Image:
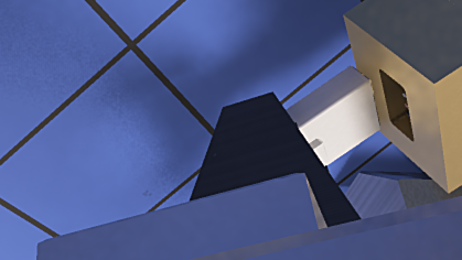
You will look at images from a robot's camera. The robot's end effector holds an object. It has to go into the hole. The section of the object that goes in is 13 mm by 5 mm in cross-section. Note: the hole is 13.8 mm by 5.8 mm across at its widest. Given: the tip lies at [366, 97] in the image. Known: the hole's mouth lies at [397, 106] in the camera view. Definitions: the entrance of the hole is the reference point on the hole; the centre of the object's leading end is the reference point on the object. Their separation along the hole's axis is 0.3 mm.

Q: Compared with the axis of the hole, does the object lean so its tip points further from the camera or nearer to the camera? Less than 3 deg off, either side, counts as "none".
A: none
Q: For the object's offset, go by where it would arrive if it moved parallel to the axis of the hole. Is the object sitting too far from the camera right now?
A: Yes
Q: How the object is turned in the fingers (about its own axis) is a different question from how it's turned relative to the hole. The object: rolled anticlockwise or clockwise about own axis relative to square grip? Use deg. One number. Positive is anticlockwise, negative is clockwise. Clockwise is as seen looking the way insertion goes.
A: 0.0
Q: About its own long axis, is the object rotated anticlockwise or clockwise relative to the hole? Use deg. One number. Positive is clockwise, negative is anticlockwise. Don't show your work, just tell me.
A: 0.0
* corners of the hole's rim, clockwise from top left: [378, 67], [404, 88], [414, 143], [390, 122]
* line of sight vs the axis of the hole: 71.9 deg
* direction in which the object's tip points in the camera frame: [0.82, -0.57, -0.03]
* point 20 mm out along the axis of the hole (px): [285, 179]
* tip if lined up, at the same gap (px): [395, 107]
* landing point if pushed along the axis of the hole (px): [368, 96]
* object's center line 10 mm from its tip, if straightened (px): [315, 131]
